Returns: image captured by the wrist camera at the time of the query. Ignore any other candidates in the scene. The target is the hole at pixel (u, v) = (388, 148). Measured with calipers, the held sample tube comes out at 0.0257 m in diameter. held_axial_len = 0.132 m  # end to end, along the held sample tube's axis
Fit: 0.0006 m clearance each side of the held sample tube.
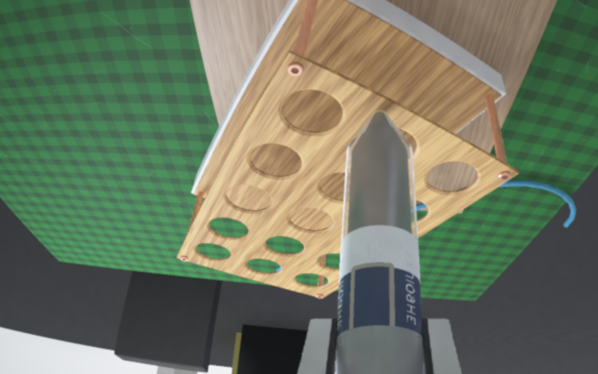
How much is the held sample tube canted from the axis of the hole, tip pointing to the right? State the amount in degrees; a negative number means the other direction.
-1.1

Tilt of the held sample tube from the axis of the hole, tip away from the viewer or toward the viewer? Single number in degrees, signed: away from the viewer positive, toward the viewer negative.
3.6

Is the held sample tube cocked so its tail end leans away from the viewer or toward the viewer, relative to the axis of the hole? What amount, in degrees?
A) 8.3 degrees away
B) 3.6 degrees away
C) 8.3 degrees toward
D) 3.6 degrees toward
D

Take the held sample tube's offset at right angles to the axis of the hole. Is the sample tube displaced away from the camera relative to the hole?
No

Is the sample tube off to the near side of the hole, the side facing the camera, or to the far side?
near

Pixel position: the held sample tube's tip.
(379, 115)

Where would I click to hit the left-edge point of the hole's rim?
(360, 147)

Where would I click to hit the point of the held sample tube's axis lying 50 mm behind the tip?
(379, 208)

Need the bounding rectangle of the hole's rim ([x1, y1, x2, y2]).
[360, 128, 416, 165]

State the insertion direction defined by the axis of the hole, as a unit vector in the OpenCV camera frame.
[0.02, -0.88, 0.47]

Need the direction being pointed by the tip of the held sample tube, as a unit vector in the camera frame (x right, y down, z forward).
[0.00, -0.85, 0.53]

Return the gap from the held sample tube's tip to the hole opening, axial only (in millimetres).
2.6 mm

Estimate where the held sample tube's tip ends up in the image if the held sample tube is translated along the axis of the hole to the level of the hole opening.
(379, 111)

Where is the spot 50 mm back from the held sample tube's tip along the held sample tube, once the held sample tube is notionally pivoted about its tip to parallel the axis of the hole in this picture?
(377, 213)
